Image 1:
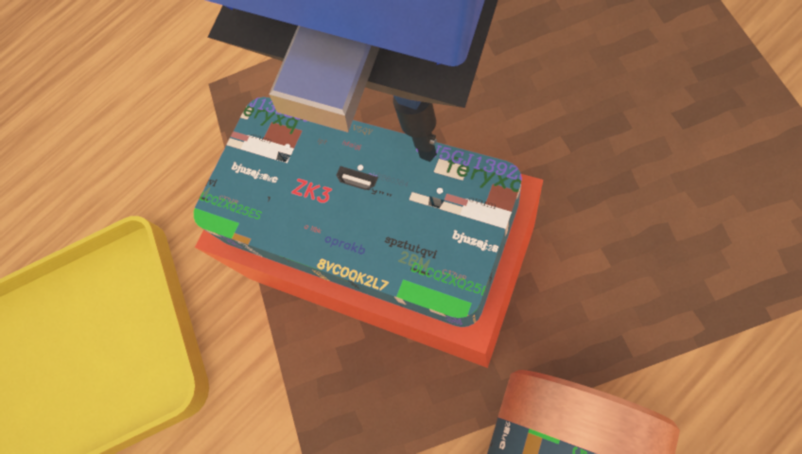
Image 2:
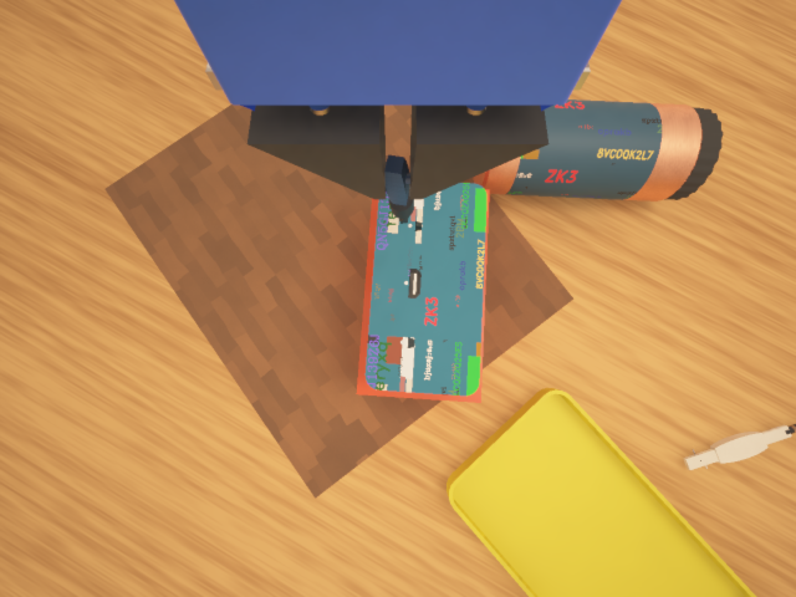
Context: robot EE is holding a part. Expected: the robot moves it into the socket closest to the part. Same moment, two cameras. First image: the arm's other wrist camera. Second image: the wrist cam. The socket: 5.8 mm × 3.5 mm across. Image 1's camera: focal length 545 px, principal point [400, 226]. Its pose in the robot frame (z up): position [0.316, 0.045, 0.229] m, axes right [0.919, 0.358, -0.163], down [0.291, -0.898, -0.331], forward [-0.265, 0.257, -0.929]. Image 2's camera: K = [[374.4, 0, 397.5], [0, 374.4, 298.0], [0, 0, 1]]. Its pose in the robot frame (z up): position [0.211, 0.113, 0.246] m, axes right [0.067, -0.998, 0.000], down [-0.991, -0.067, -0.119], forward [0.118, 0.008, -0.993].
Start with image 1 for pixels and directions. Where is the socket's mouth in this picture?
[435, 202]
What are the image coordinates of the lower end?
[428, 158]
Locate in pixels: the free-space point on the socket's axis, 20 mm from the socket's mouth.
[428, 179]
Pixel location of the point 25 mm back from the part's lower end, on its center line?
[415, 112]
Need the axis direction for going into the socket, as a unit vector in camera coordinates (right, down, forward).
[0.16, 0.33, 0.93]
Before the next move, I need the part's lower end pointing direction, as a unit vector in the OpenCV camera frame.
[0.19, 0.41, 0.89]
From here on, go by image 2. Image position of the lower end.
[405, 219]
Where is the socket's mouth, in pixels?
[418, 226]
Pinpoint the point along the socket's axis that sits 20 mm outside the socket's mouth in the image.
[420, 213]
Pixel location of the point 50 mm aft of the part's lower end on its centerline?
[397, 179]
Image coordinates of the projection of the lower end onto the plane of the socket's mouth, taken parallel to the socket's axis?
[404, 231]
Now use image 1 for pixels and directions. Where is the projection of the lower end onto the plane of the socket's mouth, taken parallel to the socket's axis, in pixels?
[434, 181]
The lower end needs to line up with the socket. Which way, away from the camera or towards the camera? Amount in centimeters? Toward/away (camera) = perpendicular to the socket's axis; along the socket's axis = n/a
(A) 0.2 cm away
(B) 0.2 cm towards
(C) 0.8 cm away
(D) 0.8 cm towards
D
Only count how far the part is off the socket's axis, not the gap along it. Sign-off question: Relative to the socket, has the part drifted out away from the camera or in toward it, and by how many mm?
Out away from the camera, 8 mm
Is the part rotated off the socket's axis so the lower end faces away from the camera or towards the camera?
Towards
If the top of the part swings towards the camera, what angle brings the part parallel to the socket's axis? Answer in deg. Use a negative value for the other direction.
5
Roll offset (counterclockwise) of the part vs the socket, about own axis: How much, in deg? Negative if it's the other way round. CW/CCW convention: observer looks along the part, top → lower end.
-7
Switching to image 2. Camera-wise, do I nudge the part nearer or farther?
farther
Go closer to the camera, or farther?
Farther.
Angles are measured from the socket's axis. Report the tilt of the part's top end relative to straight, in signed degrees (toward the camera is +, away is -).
+3°
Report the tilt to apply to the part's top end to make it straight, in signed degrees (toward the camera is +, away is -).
-3°
